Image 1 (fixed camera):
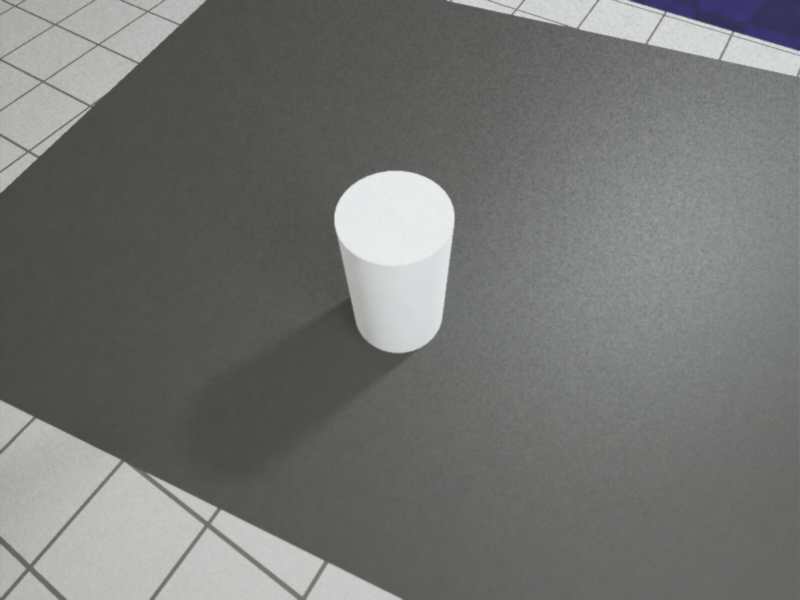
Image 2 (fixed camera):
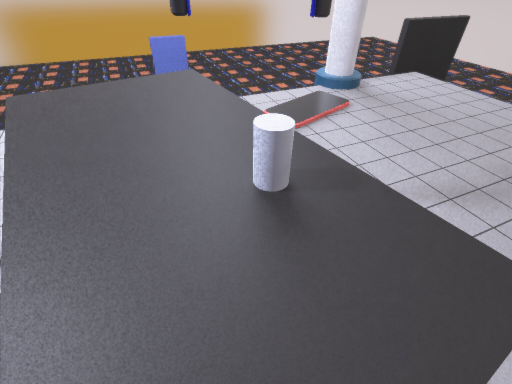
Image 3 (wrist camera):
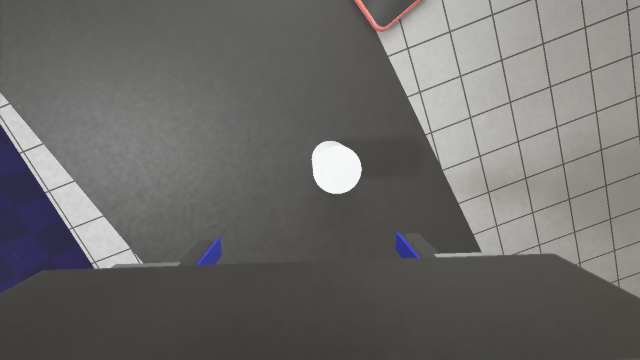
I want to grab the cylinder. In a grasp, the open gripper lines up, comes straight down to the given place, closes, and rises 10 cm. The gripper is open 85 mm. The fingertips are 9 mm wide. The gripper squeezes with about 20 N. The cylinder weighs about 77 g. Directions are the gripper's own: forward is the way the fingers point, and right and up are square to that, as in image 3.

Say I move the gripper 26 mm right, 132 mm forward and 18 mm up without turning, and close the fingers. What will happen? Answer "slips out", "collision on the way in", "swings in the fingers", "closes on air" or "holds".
holds

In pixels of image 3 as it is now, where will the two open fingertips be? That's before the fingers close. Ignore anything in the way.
[291, 165] and [377, 163]

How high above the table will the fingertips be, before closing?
26 mm

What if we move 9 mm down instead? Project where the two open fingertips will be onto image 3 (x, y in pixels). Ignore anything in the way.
[222, 263] and [394, 257]

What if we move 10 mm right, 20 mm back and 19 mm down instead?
[233, 308] and [432, 300]
